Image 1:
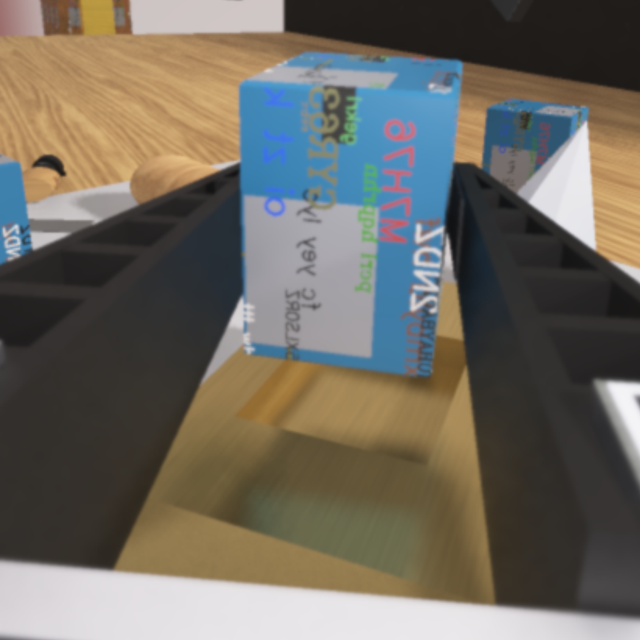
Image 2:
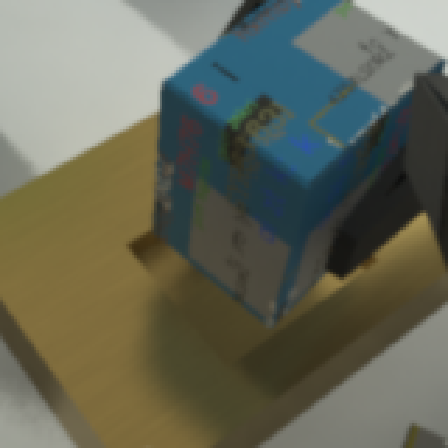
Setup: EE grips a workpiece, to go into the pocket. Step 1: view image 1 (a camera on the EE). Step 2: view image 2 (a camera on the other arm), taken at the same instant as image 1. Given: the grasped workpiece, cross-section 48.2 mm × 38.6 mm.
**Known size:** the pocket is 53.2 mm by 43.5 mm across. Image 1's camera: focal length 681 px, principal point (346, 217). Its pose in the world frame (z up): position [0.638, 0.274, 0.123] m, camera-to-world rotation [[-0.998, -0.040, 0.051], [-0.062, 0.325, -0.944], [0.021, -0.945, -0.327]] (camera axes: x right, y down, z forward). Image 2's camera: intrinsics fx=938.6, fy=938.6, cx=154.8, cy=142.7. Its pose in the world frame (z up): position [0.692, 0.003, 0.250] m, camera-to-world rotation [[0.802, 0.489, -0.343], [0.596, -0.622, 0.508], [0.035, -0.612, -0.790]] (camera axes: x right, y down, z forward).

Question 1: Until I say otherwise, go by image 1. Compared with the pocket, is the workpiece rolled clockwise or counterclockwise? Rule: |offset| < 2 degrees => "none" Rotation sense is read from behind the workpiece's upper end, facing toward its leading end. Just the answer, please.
Counterclockwise
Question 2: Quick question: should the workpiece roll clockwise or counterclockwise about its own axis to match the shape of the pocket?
Clockwise
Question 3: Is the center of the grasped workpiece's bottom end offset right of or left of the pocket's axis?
Left
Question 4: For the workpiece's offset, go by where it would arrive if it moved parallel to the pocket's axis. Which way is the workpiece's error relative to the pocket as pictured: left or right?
Left
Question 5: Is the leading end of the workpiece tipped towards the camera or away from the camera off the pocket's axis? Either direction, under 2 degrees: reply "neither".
neither
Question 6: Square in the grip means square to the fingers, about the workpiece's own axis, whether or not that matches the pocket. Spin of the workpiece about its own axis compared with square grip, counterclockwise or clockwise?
Clockwise
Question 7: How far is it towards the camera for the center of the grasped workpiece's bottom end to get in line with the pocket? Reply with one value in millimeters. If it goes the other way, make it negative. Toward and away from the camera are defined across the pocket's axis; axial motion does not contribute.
-0.5
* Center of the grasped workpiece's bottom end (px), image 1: (355, 313)
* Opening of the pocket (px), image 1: (366, 375)
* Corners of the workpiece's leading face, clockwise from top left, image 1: (303, 266), (439, 280), (425, 378), (249, 354)
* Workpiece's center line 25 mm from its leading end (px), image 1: (359, 214)
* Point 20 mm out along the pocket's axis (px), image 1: (369, 301)
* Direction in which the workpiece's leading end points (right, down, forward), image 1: [-0.03, 0.94, 0.34]
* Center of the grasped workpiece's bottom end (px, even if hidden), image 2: (271, 222)
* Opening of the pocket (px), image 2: (252, 252)
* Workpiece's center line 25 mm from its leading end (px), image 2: (285, 162)
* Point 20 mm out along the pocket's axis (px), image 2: (261, 211)
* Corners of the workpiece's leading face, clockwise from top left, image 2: (157, 234), (273, 133), (383, 211), (270, 326)
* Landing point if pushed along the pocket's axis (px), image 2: (263, 257)
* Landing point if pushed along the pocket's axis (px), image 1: (353, 376)
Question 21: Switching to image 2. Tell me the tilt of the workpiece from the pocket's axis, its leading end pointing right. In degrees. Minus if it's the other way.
0
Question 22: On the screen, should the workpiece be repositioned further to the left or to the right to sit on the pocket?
It should be repositioned further to the left.
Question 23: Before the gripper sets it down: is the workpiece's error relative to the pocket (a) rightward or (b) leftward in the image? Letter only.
a
